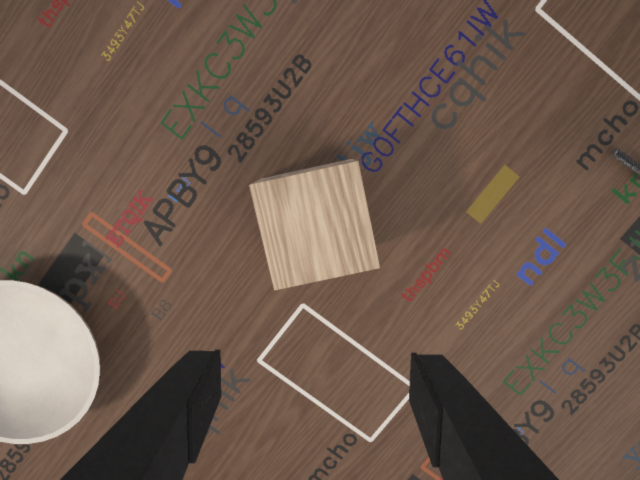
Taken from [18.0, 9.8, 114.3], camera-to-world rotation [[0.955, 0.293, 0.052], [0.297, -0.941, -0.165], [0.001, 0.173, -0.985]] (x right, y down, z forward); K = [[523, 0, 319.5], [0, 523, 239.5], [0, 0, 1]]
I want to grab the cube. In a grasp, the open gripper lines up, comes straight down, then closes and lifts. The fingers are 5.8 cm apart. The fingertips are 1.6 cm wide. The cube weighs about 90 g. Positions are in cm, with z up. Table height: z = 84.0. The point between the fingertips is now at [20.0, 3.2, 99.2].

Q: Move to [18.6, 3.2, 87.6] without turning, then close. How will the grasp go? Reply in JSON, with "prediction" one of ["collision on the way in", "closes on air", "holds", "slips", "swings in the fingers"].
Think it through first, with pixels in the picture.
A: Open fingertips: [235, 273] and [346, 275]
Their height above the table: 3.6 cm
Way in: a finger hits the cube at [351, 268].
Answer: {"prediction": "collision on the way in"}
